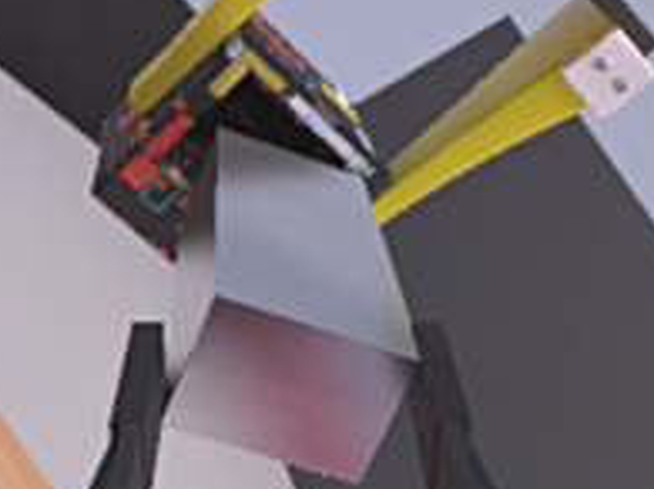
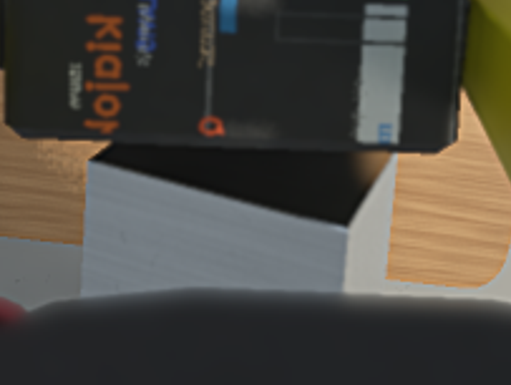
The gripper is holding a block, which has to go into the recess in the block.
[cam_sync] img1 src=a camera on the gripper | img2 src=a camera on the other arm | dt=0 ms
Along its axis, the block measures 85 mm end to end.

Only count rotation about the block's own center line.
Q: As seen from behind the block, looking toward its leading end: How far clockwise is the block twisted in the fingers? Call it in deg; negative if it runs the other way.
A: 21.2
